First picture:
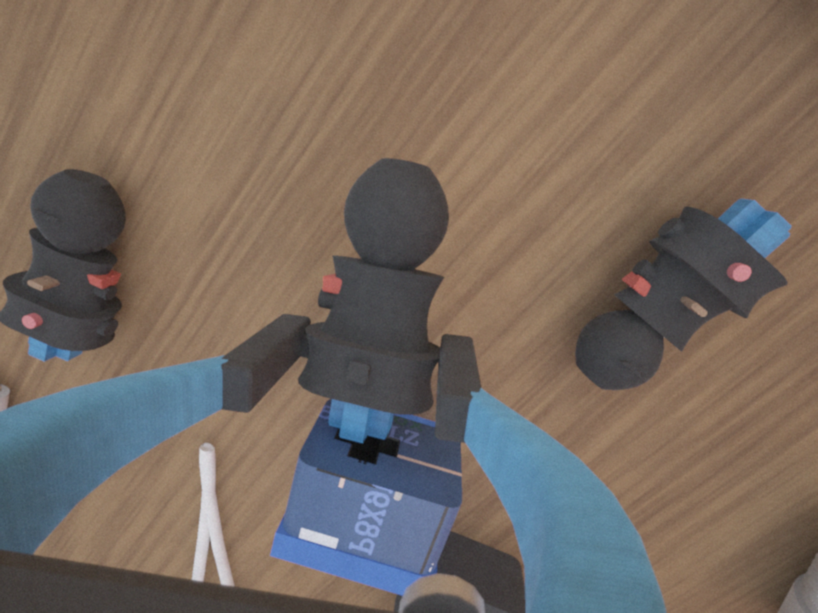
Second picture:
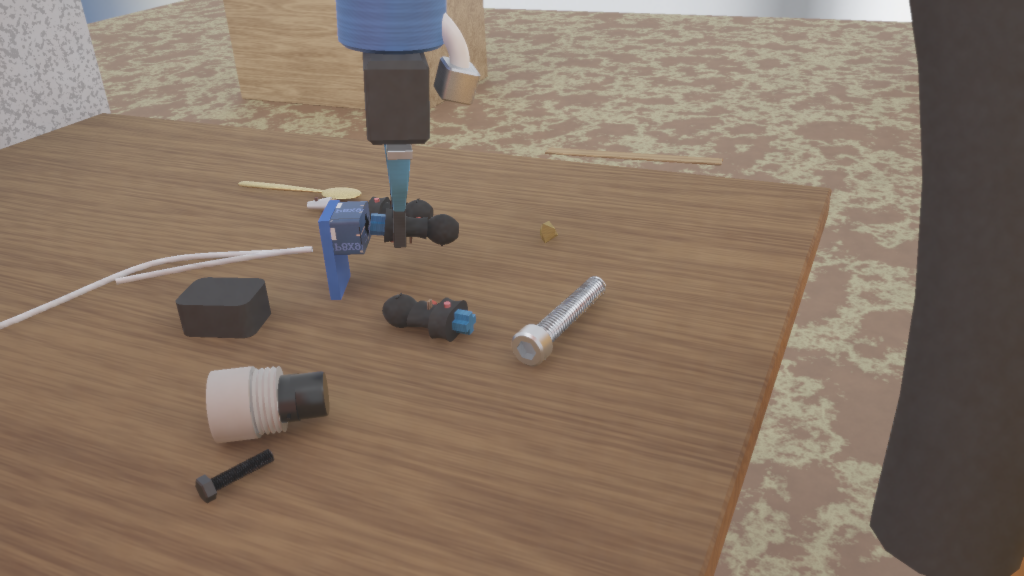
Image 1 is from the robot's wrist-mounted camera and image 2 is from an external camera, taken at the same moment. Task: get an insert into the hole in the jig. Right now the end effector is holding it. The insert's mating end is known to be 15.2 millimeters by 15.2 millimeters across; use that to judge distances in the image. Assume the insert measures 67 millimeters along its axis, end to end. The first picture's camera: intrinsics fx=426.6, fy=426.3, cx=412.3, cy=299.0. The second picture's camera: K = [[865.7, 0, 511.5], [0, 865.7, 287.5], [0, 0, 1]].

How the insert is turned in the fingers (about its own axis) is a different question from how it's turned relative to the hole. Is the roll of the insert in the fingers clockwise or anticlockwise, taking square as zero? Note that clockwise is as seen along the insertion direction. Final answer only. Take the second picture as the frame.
clockwise
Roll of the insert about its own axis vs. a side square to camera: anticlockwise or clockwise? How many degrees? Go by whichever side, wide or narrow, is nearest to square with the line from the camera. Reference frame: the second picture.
17 deg anticlockwise
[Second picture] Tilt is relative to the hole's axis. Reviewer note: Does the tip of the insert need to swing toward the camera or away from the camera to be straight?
The tip needs to swing 10° away from the camera.
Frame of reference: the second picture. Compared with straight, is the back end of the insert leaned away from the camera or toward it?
Away from the camera
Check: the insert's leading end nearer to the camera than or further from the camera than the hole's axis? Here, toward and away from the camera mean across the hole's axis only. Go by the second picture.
further
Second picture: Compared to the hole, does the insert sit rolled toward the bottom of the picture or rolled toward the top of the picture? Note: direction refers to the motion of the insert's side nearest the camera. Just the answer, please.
up
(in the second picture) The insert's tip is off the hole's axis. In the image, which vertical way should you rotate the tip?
Down
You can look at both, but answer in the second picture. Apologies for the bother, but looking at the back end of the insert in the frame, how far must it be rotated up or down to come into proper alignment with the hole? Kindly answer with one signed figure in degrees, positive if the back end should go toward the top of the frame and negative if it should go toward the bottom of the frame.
+7°
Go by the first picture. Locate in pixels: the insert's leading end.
x=359, y=427
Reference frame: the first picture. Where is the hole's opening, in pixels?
x=368, y=439
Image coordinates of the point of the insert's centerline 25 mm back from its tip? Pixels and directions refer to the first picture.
x=376, y=334
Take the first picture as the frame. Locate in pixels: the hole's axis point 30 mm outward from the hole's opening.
x=398, y=337
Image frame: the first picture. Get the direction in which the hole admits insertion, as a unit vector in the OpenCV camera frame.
[-0.27, 0.91, 0.32]
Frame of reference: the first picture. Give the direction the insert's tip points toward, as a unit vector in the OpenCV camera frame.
[-0.18, 0.97, 0.15]
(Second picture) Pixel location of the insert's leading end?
x=370, y=223
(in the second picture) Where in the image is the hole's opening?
x=366, y=224
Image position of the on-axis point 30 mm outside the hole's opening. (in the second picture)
x=406, y=223
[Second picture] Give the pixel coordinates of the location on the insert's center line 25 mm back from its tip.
x=403, y=226
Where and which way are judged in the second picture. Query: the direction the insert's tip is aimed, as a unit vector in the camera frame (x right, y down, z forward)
[-0.99, -0.07, -0.14]
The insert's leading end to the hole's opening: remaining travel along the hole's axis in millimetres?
2.2 mm
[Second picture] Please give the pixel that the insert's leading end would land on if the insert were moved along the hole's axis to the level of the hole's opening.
x=367, y=224
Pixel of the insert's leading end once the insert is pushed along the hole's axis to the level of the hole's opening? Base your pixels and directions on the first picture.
x=357, y=434
